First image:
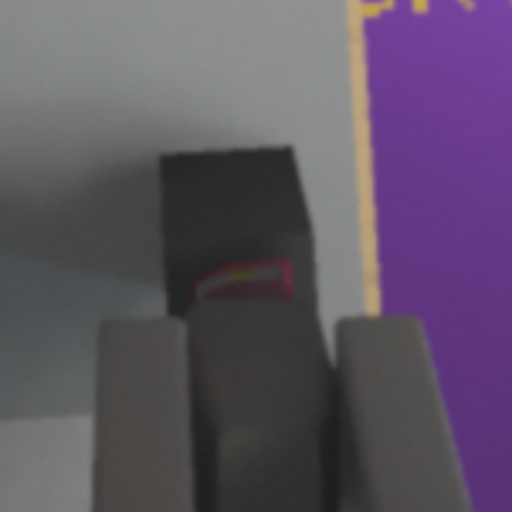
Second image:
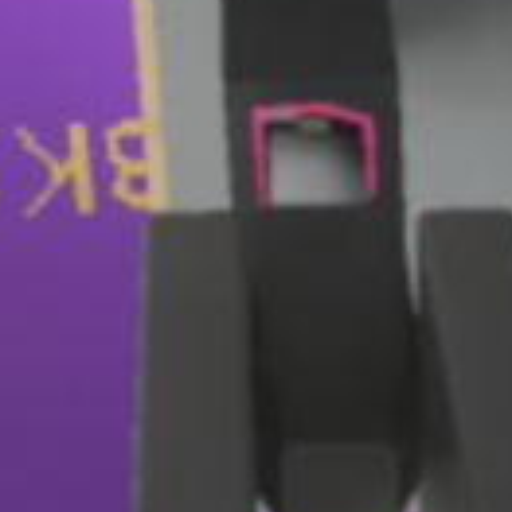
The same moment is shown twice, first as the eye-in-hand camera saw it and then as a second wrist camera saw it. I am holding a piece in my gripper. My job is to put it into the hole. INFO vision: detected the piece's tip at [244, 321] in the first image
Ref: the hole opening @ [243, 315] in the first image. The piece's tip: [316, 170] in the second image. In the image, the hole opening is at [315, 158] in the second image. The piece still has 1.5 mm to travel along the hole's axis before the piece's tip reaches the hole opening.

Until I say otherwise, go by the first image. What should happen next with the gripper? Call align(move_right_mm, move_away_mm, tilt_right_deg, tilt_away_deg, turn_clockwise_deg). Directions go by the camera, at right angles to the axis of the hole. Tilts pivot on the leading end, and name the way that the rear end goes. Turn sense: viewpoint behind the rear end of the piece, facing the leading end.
align(0.0, 0.0, 0, 1, -3)
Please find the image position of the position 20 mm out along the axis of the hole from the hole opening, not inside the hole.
[255, 409]
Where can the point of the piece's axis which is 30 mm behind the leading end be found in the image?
[266, 464]
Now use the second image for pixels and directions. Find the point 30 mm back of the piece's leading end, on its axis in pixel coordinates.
[336, 453]
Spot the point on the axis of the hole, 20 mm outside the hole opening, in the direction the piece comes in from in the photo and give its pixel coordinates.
[330, 327]
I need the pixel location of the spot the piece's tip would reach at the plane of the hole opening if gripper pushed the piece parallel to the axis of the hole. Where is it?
[315, 159]
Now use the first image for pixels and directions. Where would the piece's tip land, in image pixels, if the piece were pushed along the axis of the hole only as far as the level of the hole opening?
[243, 315]
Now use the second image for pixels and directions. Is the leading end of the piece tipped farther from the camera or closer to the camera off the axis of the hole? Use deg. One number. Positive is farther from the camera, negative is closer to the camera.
-1
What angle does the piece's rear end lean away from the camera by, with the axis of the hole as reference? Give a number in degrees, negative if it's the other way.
1
